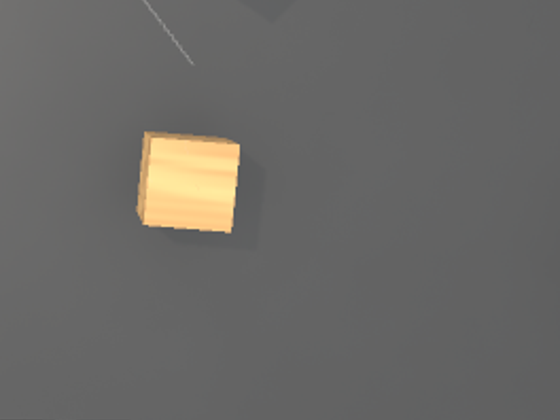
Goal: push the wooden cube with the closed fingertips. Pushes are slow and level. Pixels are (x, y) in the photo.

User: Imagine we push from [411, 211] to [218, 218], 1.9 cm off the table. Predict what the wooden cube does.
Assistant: It slides, and turns clockwise by about 20° (seen from above).
